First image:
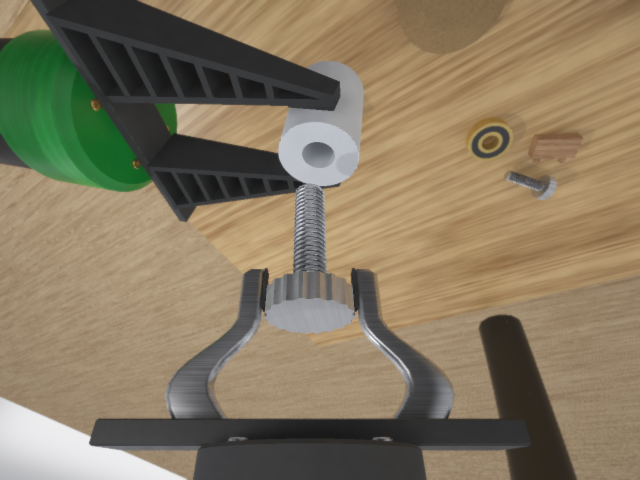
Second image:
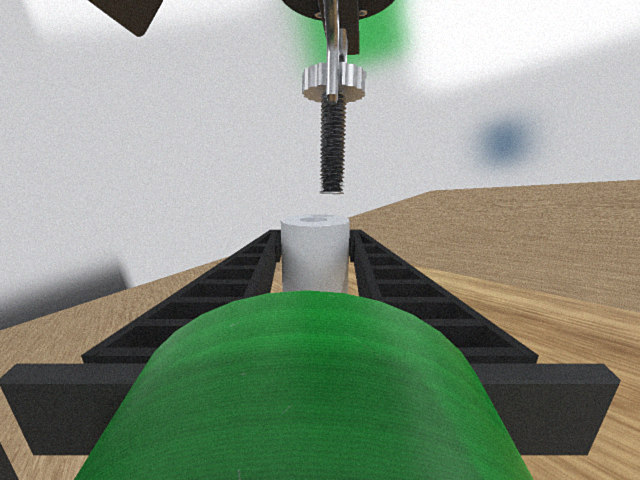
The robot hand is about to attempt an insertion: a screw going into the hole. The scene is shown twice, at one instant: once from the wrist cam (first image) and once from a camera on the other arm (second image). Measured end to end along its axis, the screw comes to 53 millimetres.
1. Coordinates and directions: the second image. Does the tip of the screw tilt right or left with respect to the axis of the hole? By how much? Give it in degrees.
1° left
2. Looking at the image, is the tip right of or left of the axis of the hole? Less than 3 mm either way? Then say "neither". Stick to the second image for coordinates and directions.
right
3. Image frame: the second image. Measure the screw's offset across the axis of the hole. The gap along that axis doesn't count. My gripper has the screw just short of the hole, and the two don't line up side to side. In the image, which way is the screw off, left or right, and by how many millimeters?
Right, 8.7 mm
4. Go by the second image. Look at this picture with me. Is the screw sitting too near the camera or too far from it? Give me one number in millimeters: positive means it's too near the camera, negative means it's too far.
+2.9 mm
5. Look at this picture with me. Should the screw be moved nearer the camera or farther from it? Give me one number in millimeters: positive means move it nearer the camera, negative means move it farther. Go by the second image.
-2.9 mm
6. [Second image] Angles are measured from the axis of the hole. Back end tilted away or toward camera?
away
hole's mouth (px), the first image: [318, 155]
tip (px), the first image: [309, 193]
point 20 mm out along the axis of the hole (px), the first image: [312, 191]
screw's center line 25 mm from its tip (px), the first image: [309, 244]
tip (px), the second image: [331, 193]
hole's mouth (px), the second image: [313, 219]
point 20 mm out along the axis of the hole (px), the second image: [313, 177]
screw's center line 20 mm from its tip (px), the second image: [332, 149]
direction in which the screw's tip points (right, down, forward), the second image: [-0.02, 1.00, 0.10]
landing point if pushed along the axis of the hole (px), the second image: [331, 220]
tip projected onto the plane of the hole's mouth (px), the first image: [313, 171]
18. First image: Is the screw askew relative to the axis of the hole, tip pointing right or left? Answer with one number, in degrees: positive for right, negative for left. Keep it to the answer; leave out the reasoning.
-7
